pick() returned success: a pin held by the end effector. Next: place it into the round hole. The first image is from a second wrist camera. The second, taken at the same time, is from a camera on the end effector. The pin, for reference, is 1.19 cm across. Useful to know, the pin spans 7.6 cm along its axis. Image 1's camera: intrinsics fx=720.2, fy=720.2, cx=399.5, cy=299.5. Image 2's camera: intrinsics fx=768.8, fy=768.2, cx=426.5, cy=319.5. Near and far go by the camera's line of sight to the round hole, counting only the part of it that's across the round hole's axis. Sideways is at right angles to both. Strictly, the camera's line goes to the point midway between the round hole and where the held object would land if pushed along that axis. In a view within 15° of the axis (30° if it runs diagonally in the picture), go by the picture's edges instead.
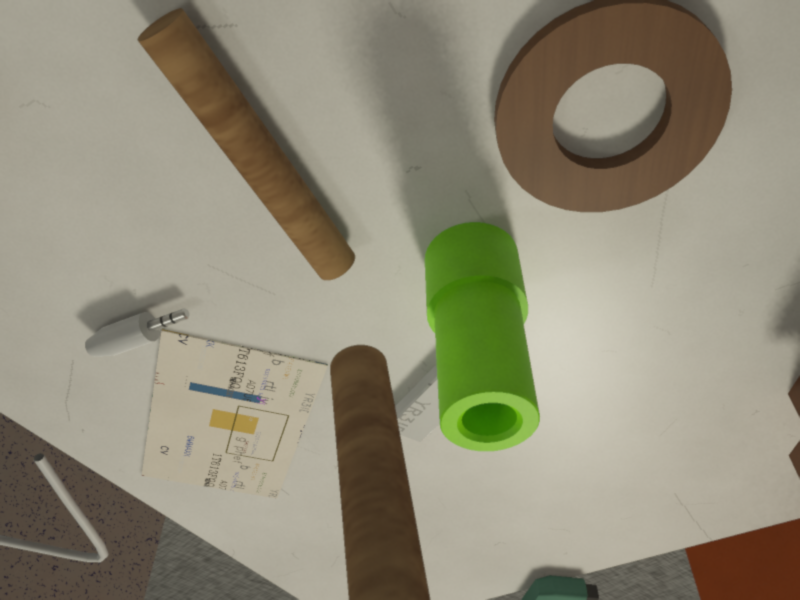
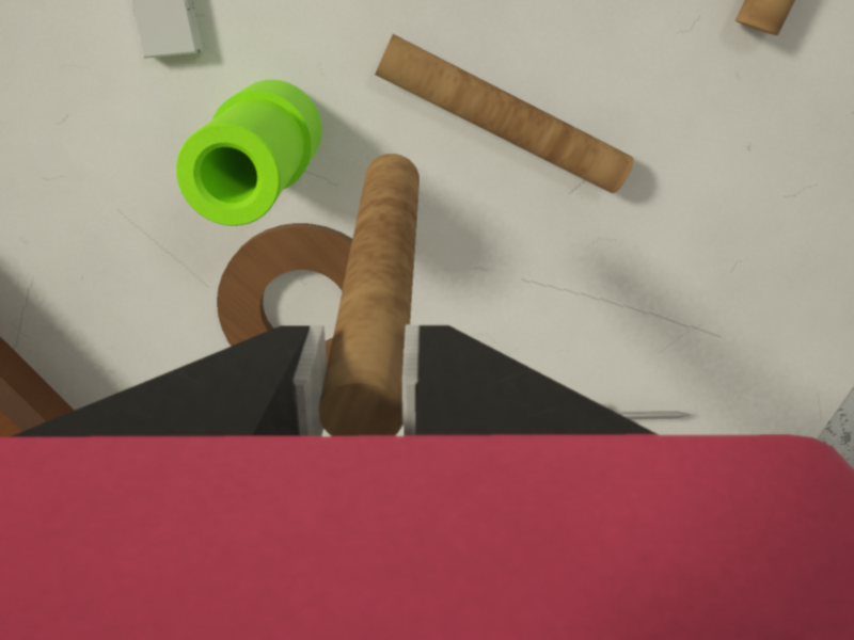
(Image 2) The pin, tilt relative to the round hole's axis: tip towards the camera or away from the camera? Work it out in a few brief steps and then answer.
Tip at (392,178)
50 mm back along its center line: (375,308)
If it were straight, that would be at (379,255)
The difference has a component of 49.7 px away from the camera
At about 5.75 px/mm, that's 49.7 / 5.75 = 8.6 mm
Its back end leans asin(8.6 / 50) = 10° that way, so its tip points towards the camera
Answer: Towards
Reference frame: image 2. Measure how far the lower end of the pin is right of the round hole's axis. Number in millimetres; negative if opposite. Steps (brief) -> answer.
Tip at (392,178), round hole at (227,176)
Gap along the axis ≈ 2.5 mm
Pushed straight in, it lands at (392,176)
Its miss has a component of 143.2 px right
Scale that way ≈ 4.61 px/mm
Offset = 143.2 / 4.61 = 31.1 mm
Answer: 31.1
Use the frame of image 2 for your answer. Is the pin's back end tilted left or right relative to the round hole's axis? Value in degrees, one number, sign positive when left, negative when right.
-5
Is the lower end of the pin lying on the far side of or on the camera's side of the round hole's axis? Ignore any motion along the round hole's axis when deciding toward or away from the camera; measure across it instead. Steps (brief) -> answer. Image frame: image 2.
Image 2: tip at (392,178), round hole at (227,176)
Image 1: tip at (358,367), round hole at (489,423)
Let g be the gap along the axis, d the offset away from image 2's camera, and s the offset to the right in image 2
s ≈ 31.0 mm
In image 2 it looks -24.4 mm out along the axis: 0.34 g + 0.91 d - 0.24 s = -24.4
In image 1 it looks -13.8 mm out along the axis: 0.8 g - 0.12 d - 0.59 s = -13.8
Solving: g = 2.7 mm, d = -19.6 mm
Answer: Camera's side
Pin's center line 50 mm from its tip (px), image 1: (387,581)
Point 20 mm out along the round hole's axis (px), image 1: (498,500)
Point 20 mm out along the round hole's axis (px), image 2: (203,201)
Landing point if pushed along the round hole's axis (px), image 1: (359,358)
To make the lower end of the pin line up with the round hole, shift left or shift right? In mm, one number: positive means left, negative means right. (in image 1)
-28.1
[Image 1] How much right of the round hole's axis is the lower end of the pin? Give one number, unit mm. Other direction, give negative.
-28.1
